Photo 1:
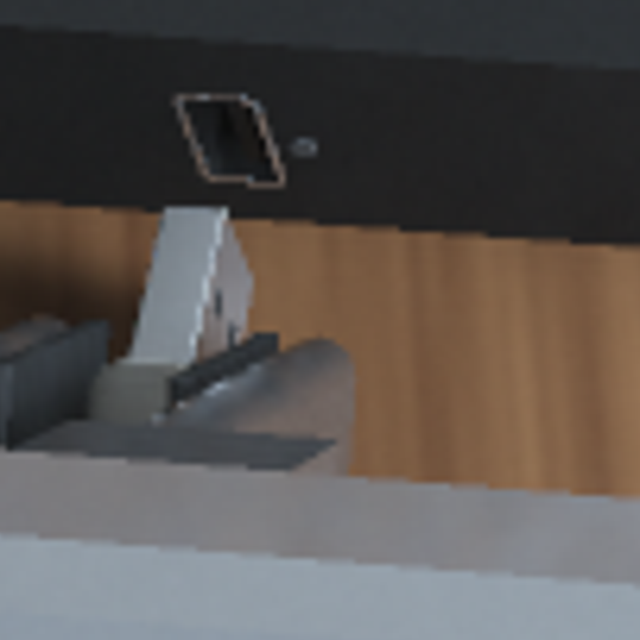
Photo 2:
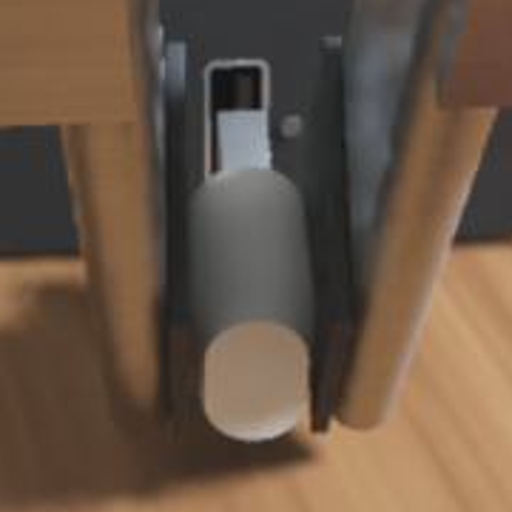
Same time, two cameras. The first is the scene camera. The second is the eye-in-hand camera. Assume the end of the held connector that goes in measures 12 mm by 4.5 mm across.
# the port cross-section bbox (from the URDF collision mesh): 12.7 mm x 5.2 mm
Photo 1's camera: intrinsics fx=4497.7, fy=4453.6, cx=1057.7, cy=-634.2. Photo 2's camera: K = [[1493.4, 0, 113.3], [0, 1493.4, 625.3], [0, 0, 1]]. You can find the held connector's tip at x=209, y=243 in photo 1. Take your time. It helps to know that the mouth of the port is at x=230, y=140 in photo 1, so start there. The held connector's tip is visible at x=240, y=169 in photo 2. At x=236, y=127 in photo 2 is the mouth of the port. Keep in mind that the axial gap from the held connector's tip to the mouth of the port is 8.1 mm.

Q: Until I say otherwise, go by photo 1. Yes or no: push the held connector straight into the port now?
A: Yes. It's lined up and straight, so guide it straight in.
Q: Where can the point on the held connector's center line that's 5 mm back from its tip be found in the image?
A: x=195, y=307
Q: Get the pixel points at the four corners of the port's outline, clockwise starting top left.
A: x=179, y=96, x=251, y=102, x=280, y=182, x=210, y=177
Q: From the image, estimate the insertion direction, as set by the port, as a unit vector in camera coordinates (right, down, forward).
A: [0.09, -0.80, 0.59]
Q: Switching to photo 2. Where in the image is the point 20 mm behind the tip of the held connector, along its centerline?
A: x=248, y=287
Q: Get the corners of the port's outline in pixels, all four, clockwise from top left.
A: x=209, y=66, x=263, y=64, x=261, y=184, x=210, y=186
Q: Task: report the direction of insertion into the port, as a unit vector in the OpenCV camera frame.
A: [0.02, -0.72, 0.69]
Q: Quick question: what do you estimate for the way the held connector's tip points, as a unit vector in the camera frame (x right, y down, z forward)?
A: [0.02, -0.72, 0.69]
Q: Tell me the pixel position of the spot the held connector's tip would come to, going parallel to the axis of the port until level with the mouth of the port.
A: x=237, y=127
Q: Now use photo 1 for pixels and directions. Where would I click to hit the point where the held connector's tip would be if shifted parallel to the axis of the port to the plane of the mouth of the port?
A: x=232, y=140
